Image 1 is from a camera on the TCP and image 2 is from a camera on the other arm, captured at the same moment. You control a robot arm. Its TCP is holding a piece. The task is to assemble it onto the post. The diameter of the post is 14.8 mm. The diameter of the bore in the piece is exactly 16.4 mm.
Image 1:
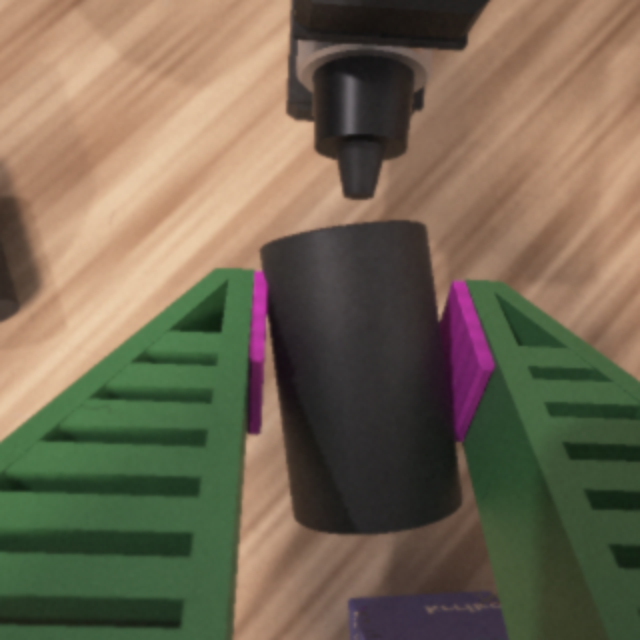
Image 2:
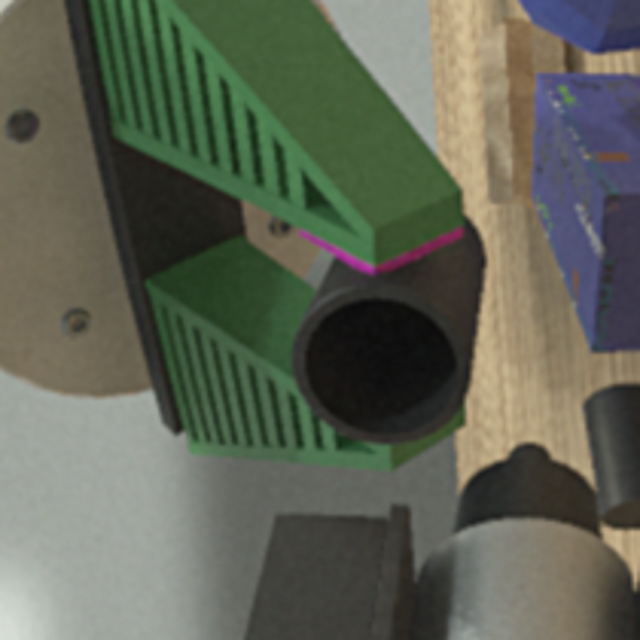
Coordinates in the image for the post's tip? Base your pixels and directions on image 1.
(358, 196)
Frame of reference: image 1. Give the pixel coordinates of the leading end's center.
(341, 237)
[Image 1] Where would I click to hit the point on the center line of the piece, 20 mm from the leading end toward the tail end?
(364, 409)
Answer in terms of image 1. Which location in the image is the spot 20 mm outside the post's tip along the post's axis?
(352, 335)
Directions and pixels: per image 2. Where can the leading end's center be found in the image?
(380, 368)
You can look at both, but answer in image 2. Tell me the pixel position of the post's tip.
(529, 458)
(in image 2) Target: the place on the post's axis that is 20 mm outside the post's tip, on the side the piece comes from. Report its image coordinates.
(532, 341)
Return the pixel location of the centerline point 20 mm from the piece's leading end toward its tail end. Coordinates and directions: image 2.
(403, 293)
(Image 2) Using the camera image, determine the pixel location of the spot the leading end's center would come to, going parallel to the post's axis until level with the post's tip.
(369, 422)
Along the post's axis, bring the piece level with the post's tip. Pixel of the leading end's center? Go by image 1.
(344, 163)
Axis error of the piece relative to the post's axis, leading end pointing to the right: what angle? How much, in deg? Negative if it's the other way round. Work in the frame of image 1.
-10
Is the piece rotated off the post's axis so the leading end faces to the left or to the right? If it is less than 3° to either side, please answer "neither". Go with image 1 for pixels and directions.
Left
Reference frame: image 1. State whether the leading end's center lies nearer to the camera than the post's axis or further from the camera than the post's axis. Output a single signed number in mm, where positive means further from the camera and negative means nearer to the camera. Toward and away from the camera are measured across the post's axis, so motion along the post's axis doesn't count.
-16.3
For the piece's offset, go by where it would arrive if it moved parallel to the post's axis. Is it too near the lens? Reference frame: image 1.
Yes
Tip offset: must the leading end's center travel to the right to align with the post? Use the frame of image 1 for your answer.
Yes
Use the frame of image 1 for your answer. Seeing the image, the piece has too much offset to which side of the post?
The left
